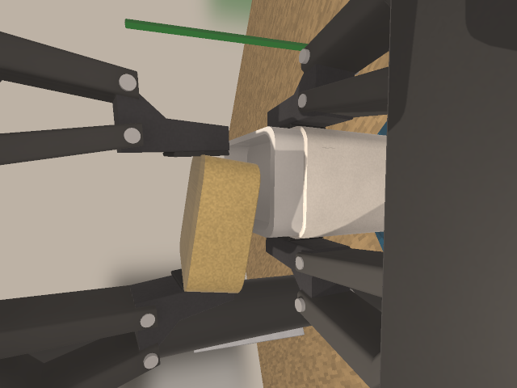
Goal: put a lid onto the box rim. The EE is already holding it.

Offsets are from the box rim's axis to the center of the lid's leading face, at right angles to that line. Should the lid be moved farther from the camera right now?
Yes
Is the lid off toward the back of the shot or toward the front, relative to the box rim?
Toward the front
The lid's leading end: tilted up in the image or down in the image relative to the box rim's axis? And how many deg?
8° down
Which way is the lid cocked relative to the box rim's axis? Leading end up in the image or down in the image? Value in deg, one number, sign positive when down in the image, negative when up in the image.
8
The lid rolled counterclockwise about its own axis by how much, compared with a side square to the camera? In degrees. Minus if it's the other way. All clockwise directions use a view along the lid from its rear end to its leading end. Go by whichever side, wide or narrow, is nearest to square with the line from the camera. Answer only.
-10
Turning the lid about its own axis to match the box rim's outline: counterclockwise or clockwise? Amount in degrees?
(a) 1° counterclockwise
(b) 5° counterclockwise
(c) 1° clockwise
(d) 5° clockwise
b
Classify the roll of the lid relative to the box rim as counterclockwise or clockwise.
Clockwise
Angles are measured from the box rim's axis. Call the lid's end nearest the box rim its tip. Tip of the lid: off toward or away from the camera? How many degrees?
Toward, 7°
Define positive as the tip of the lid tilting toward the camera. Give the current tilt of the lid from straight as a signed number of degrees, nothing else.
7
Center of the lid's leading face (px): (233, 216)
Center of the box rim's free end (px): (244, 182)
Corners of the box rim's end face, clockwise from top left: (224, 142), (275, 123), (273, 240), (223, 221)
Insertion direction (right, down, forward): [0.90, -0.01, 0.43]
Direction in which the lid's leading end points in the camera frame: [0.94, 0.13, 0.31]
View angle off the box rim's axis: 68°
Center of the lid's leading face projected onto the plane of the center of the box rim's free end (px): (247, 215)
